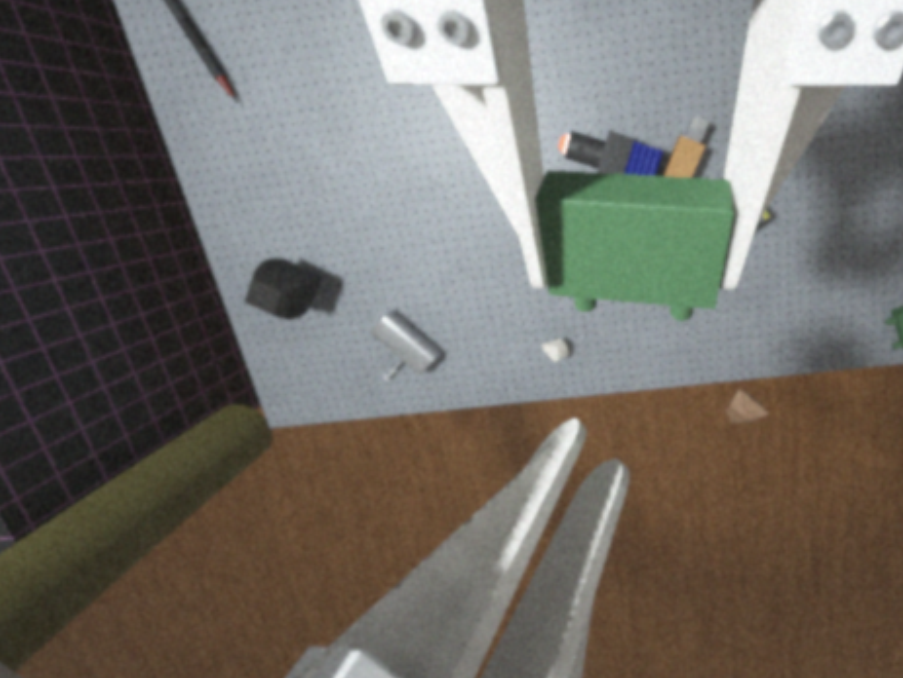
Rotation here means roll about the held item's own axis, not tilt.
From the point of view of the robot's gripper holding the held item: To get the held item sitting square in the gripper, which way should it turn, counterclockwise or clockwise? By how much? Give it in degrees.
counterclockwise, 7°
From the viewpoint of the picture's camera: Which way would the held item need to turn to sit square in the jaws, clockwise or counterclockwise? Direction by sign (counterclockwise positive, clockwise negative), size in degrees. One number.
7
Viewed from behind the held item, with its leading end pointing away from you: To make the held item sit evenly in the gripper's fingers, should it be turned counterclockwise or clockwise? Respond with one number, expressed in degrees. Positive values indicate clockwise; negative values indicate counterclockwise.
-7
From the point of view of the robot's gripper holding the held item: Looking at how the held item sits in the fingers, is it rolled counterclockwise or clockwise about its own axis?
clockwise
